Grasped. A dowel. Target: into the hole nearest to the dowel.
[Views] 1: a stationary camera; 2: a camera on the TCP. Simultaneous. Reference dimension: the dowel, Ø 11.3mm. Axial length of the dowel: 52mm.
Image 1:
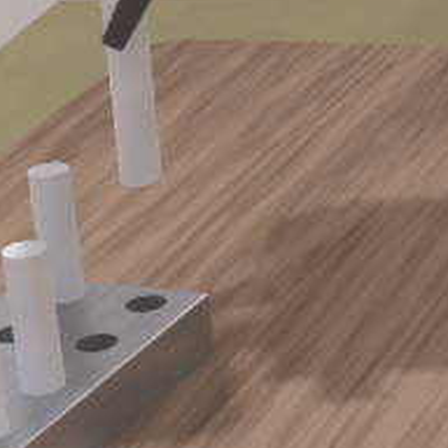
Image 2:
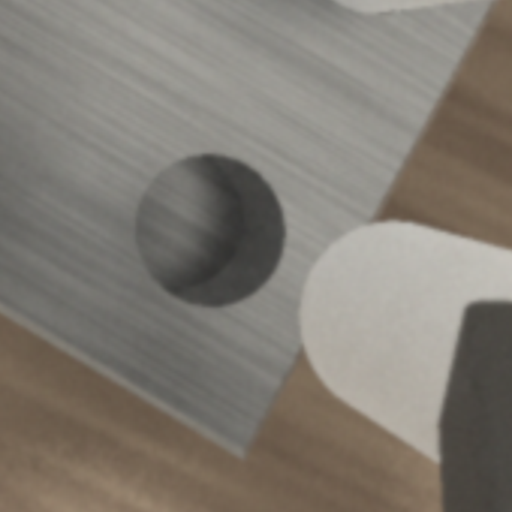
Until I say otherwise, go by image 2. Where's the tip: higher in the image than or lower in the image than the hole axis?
lower
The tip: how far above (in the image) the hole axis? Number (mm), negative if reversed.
-2.8
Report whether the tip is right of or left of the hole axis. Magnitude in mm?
right, 3.4 mm
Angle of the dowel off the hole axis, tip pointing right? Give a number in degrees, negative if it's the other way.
1
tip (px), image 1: [141, 178]
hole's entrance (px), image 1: [146, 303]
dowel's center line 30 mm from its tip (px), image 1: [130, 76]
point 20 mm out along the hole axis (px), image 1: [137, 237]
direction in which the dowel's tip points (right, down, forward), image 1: [0.04, 0.95, 0.31]
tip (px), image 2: [396, 319]
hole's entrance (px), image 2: [210, 230]
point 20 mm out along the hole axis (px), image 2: [272, 250]
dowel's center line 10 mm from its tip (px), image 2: [449, 343]
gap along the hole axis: 35.7 mm
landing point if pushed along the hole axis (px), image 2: [255, 266]
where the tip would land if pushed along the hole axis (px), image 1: [155, 297]
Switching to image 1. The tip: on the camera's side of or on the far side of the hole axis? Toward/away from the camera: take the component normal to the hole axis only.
far side
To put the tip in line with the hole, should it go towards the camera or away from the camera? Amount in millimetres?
towards, 3.3 mm
